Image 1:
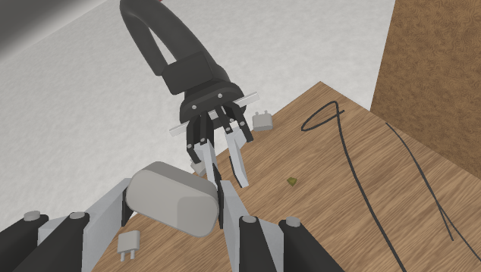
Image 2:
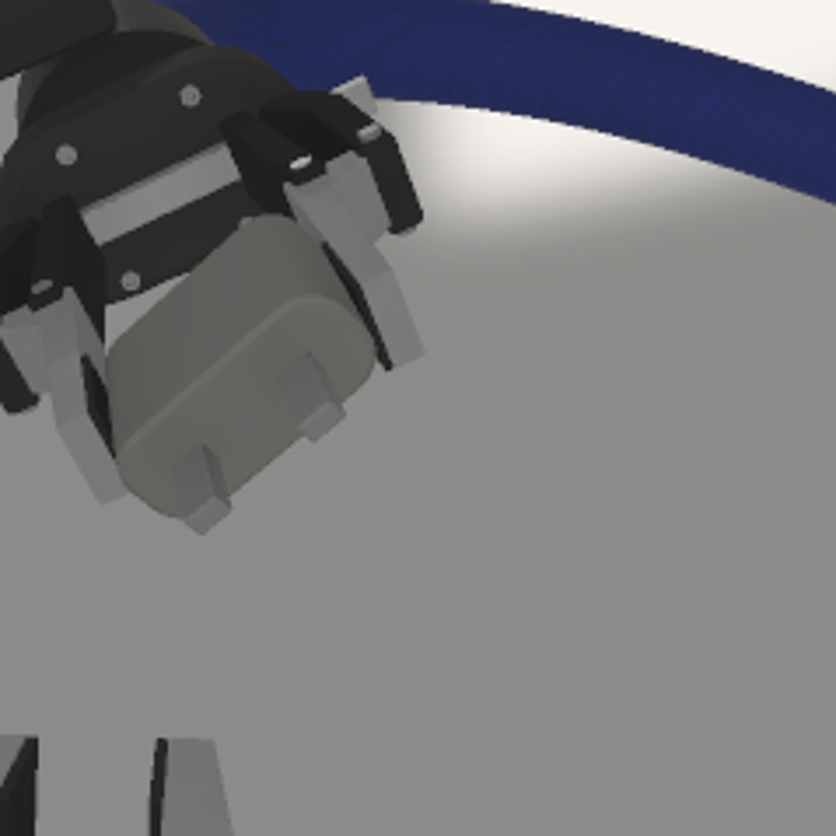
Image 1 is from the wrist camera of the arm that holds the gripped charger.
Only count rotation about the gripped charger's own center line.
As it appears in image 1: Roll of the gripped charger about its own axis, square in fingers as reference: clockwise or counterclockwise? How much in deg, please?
clockwise, 20°
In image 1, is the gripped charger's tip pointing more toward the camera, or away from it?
away
